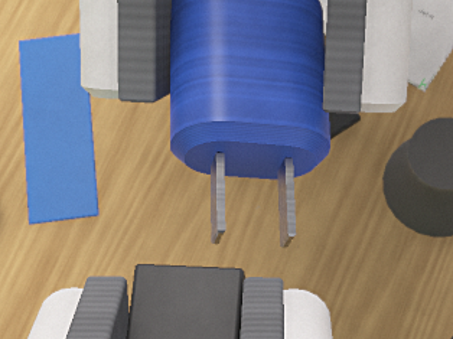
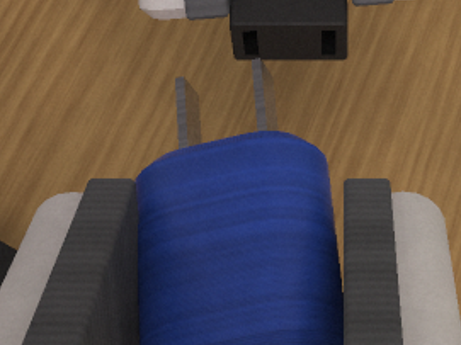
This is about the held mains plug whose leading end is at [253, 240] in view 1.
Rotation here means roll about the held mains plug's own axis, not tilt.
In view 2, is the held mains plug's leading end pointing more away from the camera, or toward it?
Away
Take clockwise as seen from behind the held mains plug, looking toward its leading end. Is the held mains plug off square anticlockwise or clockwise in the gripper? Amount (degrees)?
Anticlockwise, 16°
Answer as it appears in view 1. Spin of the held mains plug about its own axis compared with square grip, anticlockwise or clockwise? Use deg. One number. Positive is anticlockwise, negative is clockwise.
-16
